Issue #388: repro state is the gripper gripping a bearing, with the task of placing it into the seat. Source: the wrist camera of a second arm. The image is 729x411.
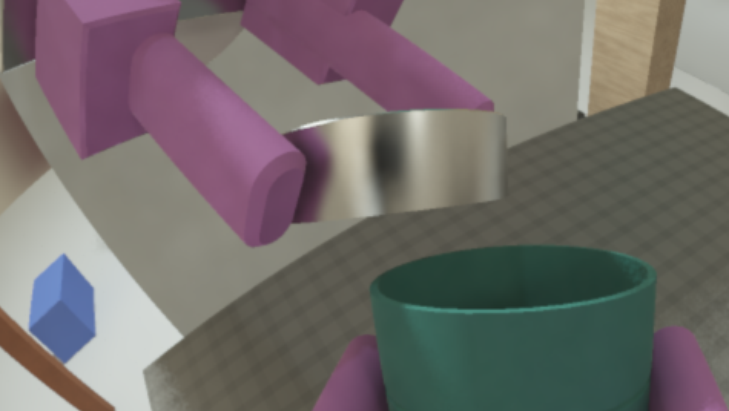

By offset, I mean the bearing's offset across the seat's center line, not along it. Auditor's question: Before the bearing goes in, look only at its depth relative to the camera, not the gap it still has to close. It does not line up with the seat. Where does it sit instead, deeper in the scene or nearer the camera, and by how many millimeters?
Deeper in the scene, 18.0 mm
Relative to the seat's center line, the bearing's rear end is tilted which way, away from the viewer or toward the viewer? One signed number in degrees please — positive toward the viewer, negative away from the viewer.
-0.3
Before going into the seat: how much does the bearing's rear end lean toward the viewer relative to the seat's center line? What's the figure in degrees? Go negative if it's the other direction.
-0.3
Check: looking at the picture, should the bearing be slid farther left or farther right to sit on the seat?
Farther right
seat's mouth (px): (512, 269)
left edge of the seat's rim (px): (378, 282)
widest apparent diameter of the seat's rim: 271 px
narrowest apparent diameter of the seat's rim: 63 px
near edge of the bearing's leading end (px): (378, 215)
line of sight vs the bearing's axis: 86.4°
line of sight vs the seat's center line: 77.4°
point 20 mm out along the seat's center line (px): (508, 154)
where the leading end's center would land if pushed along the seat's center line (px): (398, 261)
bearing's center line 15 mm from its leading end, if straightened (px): (388, 131)
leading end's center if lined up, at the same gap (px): (509, 201)
